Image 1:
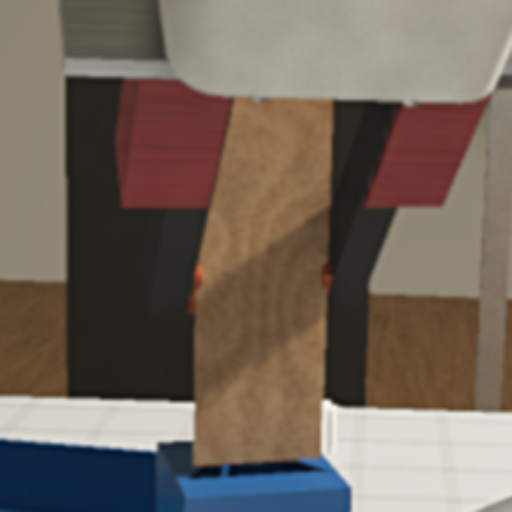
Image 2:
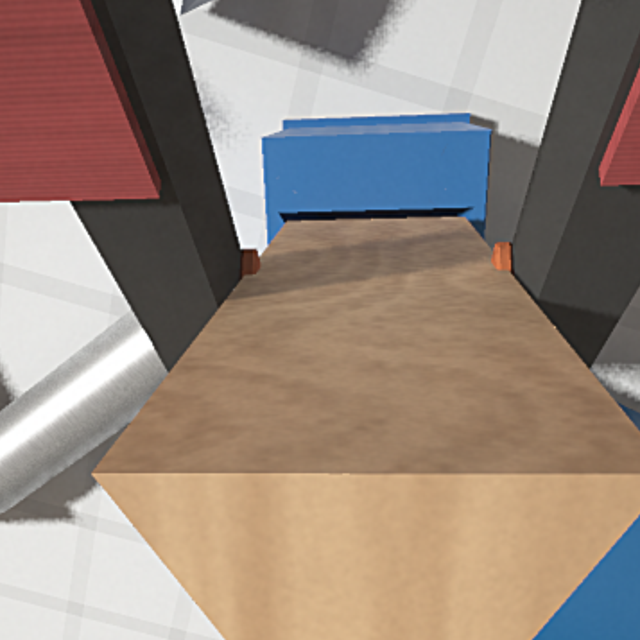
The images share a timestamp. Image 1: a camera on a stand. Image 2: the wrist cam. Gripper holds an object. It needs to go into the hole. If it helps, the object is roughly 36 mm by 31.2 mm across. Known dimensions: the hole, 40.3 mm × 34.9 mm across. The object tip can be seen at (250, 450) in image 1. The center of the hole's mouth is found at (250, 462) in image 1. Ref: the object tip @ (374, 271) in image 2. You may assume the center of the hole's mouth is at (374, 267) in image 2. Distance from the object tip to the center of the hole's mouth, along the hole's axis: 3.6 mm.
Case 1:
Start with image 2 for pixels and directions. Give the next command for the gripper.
It's lined up and straight, so slide it straight in.
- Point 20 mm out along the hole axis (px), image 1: (251, 394)
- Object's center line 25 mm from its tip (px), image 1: (252, 365)
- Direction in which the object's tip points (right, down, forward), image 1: [-0.05, 0.98, 0.20]
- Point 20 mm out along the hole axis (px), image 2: (374, 288)
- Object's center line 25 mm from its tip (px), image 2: (374, 298)
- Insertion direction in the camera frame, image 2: [0.07, -0.45, 0.89]
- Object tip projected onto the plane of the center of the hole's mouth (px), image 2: (374, 268)
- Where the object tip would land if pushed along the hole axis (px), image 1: (250, 462)
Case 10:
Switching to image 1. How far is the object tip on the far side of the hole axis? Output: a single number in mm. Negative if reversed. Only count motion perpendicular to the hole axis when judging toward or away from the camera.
0.1
